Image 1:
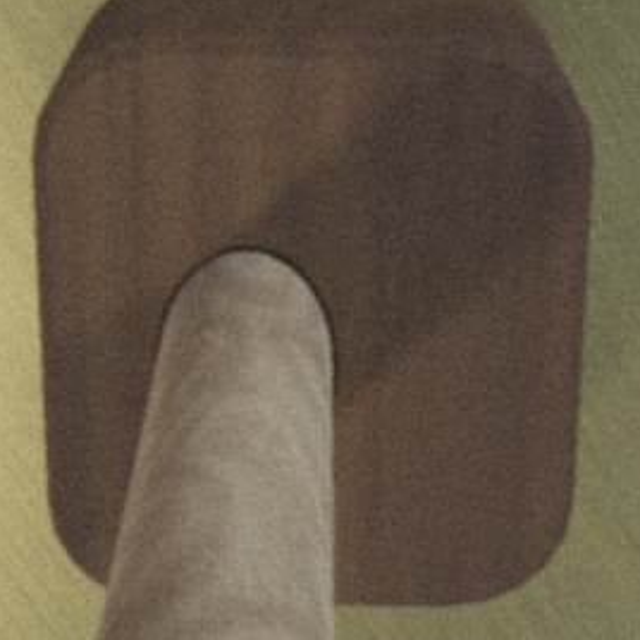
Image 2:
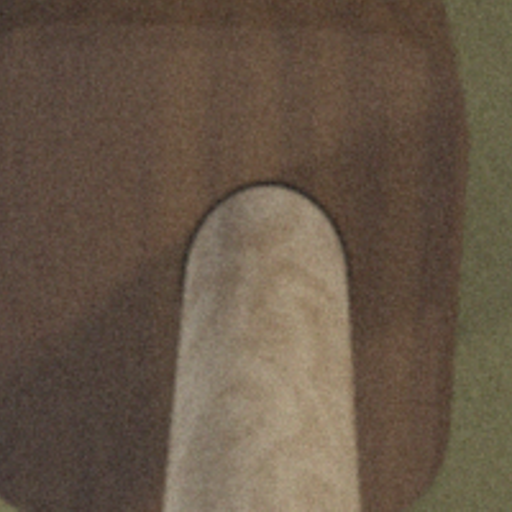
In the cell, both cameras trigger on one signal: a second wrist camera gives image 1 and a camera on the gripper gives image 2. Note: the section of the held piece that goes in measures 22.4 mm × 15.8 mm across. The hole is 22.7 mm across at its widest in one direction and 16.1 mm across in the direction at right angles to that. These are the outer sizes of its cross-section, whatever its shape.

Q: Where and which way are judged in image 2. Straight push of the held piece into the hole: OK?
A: Yes. It's lined up and straight, so slide it straight in.
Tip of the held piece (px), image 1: [246, 363]
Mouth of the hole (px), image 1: [246, 362]
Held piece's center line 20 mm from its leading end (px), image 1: [234, 477]
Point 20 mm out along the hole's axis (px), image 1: [235, 476]
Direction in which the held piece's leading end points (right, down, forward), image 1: [0.00, -0.28, 0.96]
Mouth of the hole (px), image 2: [266, 284]
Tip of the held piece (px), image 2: [266, 285]
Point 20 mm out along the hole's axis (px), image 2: [262, 412]
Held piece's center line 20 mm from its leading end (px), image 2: [263, 414]
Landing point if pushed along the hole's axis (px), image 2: [266, 284]
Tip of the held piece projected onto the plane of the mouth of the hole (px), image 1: [246, 362]
